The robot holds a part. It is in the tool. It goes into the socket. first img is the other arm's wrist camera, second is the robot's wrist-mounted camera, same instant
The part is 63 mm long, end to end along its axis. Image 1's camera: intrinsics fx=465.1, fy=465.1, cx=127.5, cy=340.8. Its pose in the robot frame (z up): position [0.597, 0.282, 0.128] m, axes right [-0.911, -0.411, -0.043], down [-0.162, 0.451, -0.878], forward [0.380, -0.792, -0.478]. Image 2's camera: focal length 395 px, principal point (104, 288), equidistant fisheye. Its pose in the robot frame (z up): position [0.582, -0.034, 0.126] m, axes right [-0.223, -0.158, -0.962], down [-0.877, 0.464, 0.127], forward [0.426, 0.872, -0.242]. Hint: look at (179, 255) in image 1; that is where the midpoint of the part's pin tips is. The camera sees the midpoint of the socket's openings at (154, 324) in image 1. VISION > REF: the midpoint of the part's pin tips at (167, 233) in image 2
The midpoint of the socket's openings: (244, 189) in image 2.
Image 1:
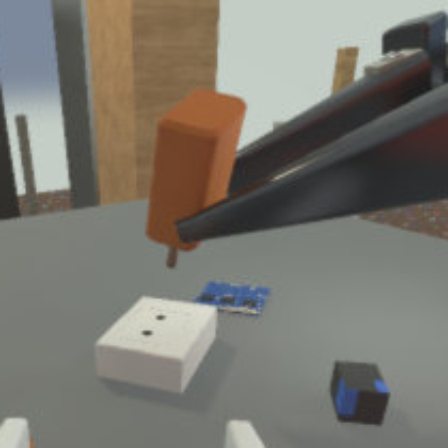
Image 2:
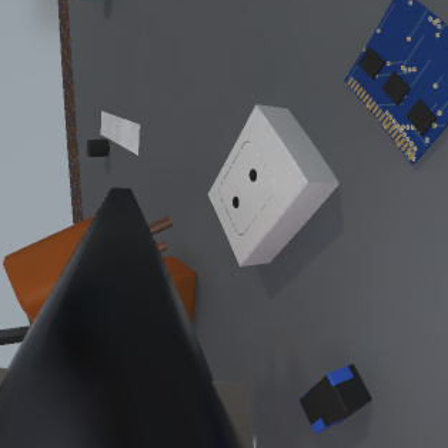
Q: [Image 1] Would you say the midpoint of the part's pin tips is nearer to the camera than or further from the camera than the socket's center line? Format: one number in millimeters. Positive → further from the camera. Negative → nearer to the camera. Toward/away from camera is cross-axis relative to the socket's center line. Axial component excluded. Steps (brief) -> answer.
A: Image 1: tip at (179, 255), socket at (154, 324)
Image 2: tip at (167, 233), socket at (244, 189)
Let g be the gap along the axis, d the offset away from image 1's camera, and s the offset to the right in image 1
s ≈ 12.1 mm
In image 1 it looks 31.2 mm out along the axis: 0.89 g + 0.45 d - 0.01 s = 31.2
In image 2 it looks 16.9 mm across the axis (down is positive): -0.87 d + 0.5 s = 16.9
Solving: g = 41.5 mm, d = -12.5 mm
=> -12.5

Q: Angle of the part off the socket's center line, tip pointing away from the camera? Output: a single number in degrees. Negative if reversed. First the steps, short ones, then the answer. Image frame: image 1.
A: If it were straight, the part would be seen about 72° from end-on
It's seen about 55° from end-on
Its rear end leans 72 - 55 = 17° nearer to the camera, so its tip points further from the camera
=> 17

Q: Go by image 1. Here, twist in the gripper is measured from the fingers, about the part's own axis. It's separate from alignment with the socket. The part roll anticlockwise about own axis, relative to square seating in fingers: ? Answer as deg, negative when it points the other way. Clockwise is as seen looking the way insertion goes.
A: -23

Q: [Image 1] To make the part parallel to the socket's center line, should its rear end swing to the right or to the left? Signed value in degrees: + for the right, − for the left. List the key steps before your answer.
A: Tip at (179, 255)
50 mm back along its center line: (198, 144)
If it were straight, that would be at (180, 134)
The difference has a component of 17.1 px to the right
At about 2.61 px/mm, that's 17.1 / 2.61 = 6.6 mm
Its rear end leans asin(6.6 / 50) = 8° that way, so its tip points to the left
=> -8
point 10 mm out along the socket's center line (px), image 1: (153, 307)
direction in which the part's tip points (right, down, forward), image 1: [-0.07, 0.69, 0.72]
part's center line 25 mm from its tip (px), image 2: (112, 258)
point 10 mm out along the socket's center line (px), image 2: (225, 189)
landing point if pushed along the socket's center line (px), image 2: (250, 227)
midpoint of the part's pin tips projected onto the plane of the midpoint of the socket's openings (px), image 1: (178, 336)

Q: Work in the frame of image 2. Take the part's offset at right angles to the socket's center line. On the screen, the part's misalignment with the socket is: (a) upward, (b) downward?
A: (b) downward

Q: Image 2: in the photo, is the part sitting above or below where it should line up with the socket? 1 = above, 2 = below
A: 2
